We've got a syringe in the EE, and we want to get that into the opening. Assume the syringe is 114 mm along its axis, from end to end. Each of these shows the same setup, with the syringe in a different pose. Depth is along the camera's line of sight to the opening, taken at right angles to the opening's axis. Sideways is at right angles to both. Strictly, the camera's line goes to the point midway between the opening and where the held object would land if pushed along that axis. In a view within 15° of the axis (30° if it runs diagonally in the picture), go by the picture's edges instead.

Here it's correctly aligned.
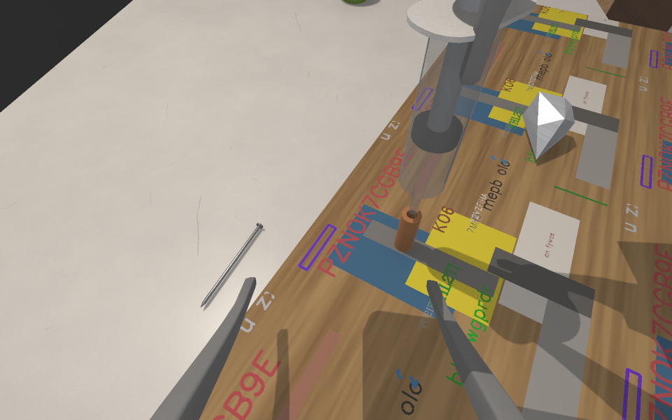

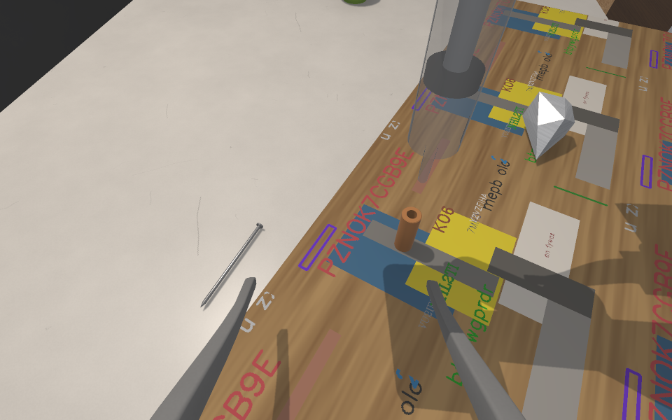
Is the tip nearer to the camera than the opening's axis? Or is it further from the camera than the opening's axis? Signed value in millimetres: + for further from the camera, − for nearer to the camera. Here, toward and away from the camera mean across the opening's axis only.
0.0

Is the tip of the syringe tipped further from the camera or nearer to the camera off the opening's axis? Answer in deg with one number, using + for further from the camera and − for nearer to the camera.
0
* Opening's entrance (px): x=411, y=214

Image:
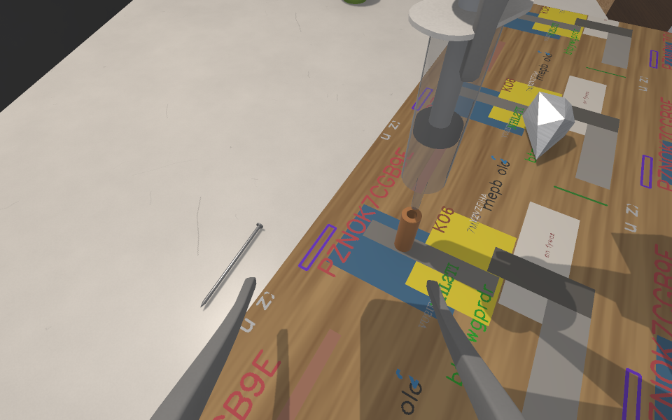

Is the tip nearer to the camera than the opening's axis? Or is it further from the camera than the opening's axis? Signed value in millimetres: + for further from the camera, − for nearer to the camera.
+4.7

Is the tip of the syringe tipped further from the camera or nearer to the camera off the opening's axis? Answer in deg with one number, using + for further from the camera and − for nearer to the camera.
0
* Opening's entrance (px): x=411, y=214

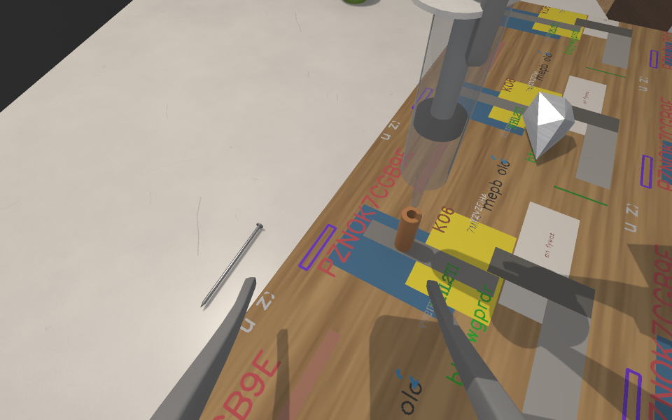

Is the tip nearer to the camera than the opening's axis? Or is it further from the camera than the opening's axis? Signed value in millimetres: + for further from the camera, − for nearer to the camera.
+0.1

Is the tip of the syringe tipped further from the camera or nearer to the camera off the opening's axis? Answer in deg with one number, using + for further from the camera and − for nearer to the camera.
0
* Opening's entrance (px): x=411, y=214

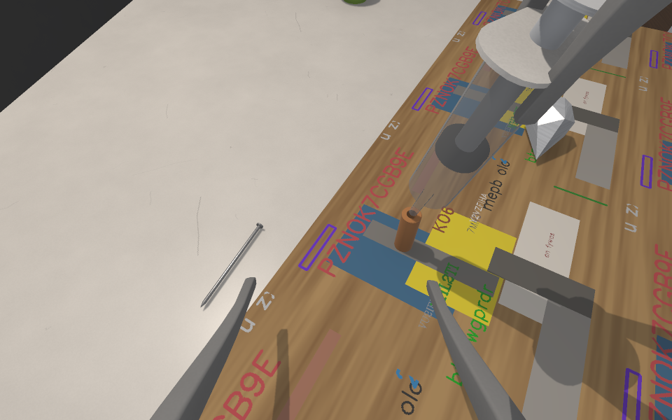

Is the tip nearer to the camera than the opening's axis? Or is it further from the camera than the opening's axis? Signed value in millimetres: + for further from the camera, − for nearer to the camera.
-1.3

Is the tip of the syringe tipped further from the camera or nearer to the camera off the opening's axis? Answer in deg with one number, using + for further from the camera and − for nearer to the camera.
+5
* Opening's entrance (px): x=411, y=214

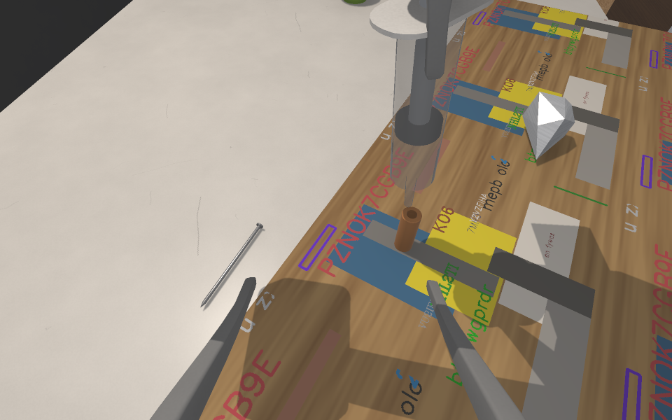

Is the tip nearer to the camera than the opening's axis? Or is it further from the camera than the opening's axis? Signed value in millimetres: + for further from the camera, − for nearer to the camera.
+4.9
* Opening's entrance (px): x=411, y=214
